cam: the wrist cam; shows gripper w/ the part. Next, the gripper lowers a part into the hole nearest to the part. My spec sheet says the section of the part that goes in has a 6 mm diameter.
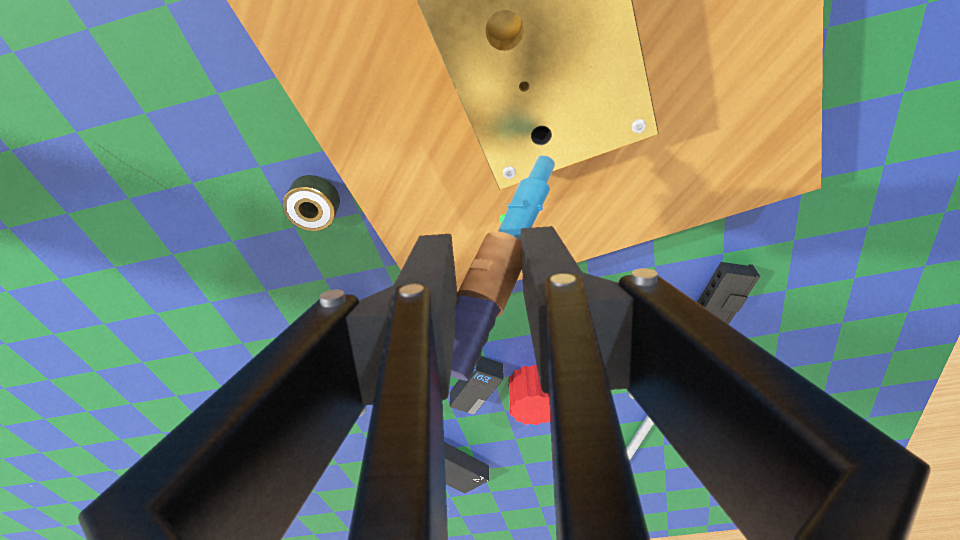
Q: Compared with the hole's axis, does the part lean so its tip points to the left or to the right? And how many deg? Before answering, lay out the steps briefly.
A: Tip at (545, 162)
50 mm back along its center line: (480, 300)
If it were straight, that would be at (567, 265)
The difference has a component of 96.6 px to the left
At about 4.08 px/mm, that's 96.6 / 4.08 = 23.7 mm
Its back end leans asin(23.7 / 50) = 28° that way, so its tip points to the right
So: right, 28 deg

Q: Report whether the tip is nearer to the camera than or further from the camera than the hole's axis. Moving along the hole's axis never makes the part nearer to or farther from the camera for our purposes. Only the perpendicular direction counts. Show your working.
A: Tip at (545, 162), hole at (541, 135)
Gap along the axis ≈ 11.6 mm
Pushed straight in, it lands at (542, 145)
Its miss has a component of 9.5 px further from the camera
Scale that way ≈ 2.91 px/mm
Offset = 9.5 / 2.91 = 3.3 mm
So: further

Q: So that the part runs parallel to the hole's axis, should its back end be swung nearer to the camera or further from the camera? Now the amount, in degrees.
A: nearer, 16 deg
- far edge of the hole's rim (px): (543, 144)
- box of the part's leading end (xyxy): [536, 154, 555, 169]
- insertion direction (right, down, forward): [0.00, -0.64, 0.77]
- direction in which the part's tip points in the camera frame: [0.39, -0.82, 0.43]
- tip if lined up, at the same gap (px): (544, 152)
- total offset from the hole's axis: 3.3 mm
